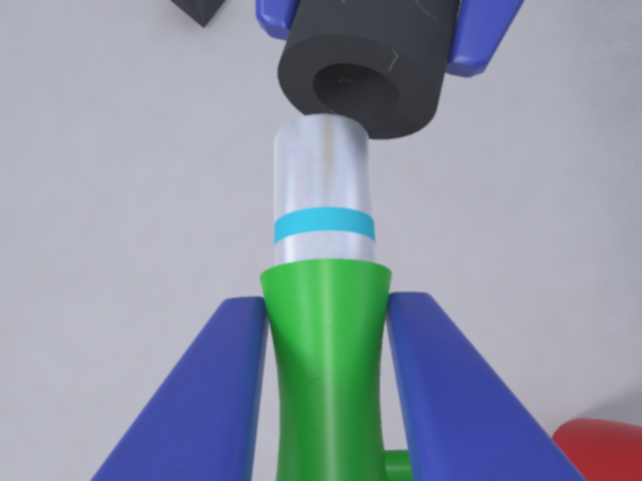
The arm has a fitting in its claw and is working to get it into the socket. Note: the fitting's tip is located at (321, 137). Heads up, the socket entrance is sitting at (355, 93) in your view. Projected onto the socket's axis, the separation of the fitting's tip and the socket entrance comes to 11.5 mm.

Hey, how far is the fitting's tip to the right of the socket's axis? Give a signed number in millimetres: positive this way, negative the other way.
-3.5
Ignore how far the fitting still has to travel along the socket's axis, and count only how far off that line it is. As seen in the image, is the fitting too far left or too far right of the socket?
Too far left
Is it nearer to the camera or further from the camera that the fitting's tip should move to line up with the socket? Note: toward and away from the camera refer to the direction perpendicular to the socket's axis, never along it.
Further
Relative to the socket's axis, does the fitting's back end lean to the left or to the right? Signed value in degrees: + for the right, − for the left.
16
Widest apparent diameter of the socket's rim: 90 px
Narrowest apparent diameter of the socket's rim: 53 px
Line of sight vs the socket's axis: 55°
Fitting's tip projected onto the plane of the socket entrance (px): (338, 81)
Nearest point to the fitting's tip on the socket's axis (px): (339, 149)
